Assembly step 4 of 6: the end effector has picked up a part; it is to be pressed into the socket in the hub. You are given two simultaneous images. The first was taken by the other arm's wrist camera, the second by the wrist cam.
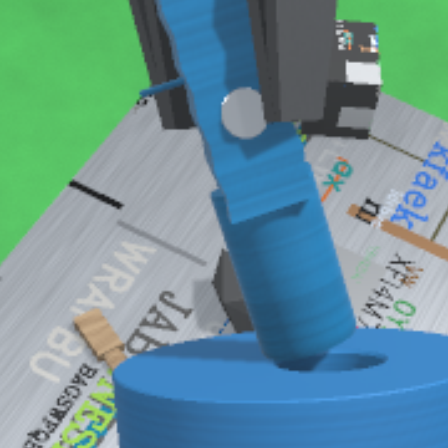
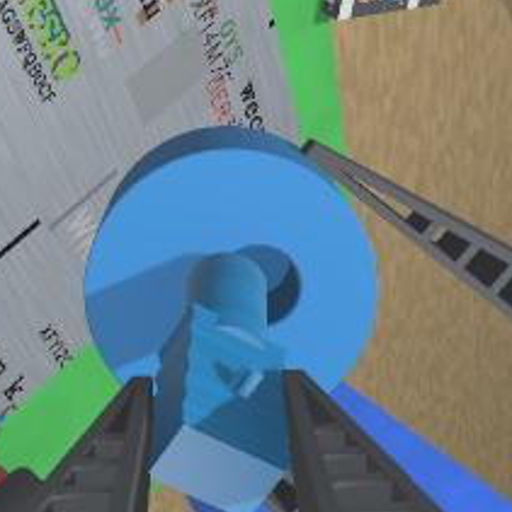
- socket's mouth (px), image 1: [330, 360]
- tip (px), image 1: [310, 340]
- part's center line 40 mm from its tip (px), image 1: [222, 57]
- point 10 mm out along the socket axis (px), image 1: [327, 288]
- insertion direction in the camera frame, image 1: [0.04, 0.96, 0.27]
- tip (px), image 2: [226, 285]
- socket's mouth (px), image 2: [257, 287]
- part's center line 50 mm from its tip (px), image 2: [216, 471]
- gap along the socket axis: 2.0 mm
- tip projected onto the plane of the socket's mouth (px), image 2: [226, 282]
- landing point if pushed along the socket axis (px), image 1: [310, 354]
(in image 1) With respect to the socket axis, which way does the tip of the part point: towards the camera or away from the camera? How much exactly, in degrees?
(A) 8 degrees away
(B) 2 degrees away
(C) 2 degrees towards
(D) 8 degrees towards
A
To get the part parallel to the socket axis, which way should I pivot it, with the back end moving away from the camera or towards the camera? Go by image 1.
away
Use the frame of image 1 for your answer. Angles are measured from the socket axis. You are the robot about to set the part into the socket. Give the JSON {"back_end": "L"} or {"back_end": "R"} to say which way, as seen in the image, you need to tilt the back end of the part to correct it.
{"back_end": "R"}
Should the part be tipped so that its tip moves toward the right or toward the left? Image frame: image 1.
Its tip should move toward the left.
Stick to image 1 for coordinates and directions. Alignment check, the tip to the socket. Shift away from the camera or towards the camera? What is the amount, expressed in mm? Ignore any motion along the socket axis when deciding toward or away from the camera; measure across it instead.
towards, 5.0 mm
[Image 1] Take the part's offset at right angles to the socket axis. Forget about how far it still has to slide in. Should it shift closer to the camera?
Yes
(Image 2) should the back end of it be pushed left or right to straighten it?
right
